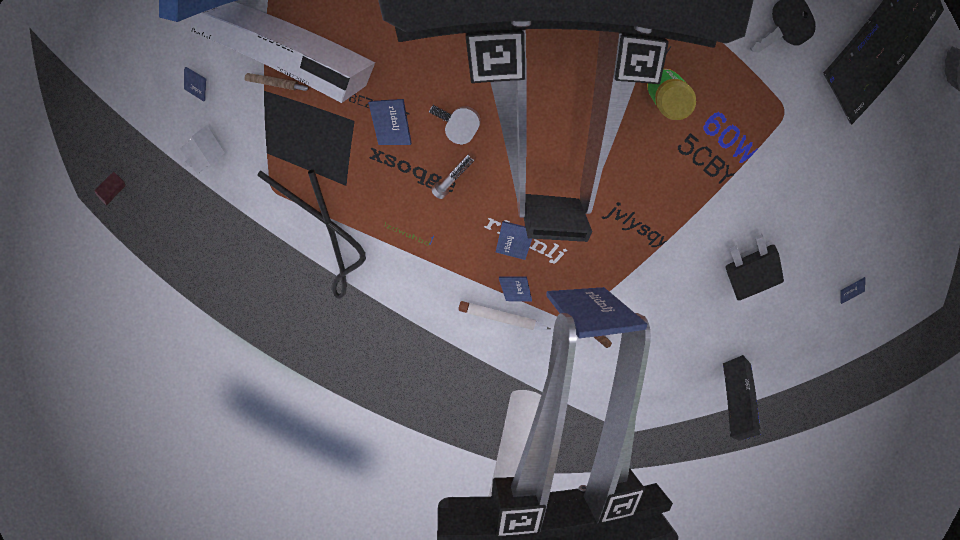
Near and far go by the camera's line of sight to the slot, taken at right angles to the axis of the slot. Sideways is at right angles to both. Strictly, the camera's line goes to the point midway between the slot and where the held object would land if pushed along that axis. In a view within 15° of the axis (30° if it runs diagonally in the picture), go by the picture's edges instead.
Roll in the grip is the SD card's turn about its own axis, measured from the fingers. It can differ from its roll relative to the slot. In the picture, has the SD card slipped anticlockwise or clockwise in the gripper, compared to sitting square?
anticlockwise

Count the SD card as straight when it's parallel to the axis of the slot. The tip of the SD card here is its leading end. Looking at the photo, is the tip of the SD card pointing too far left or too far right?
It's pointing too far left.

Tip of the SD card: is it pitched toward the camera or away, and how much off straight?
Away, 27.4°

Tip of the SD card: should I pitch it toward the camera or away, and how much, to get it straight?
Toward, 27.4°

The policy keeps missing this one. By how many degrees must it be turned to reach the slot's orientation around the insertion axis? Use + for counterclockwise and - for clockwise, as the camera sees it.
-3.2°

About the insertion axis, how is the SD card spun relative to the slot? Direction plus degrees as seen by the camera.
CCW 3.2°
